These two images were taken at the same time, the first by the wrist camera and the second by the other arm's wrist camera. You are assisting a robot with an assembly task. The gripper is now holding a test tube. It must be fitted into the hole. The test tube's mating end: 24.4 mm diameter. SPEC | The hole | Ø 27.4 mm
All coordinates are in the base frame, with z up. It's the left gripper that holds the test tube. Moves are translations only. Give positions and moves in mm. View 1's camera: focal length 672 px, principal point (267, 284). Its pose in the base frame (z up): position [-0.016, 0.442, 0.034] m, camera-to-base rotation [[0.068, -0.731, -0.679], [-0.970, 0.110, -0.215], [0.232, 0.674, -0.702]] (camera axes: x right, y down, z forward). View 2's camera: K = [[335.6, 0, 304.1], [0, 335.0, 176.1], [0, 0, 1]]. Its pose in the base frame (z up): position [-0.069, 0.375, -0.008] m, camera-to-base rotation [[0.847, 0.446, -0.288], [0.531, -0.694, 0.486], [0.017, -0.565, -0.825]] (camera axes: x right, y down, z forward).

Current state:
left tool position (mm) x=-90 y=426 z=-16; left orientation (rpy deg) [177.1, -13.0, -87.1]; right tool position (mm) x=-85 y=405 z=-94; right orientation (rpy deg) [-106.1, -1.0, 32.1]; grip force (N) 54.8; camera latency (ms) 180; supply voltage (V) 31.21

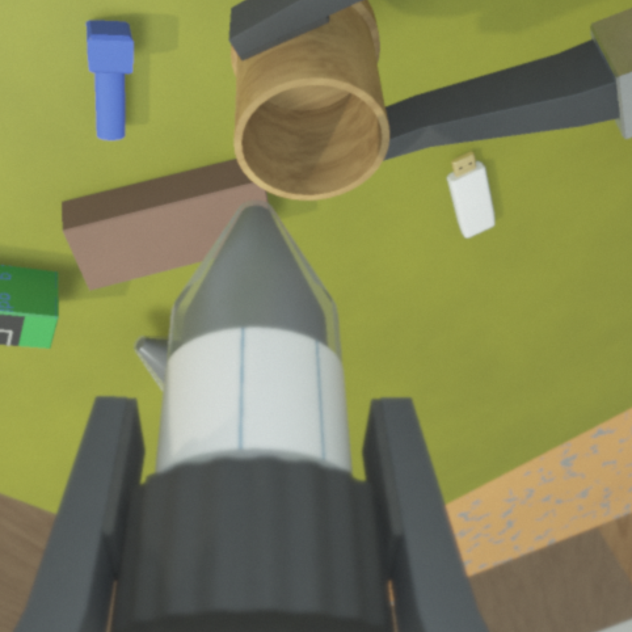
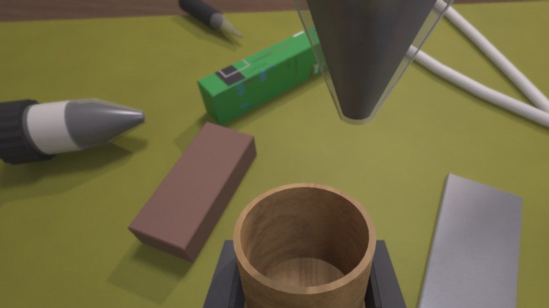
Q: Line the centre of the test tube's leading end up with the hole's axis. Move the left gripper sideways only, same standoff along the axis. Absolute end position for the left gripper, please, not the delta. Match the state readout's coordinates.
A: x=-94 y=415 z=-14
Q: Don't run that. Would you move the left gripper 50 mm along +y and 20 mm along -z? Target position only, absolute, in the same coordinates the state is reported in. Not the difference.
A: x=-90 y=476 z=-36
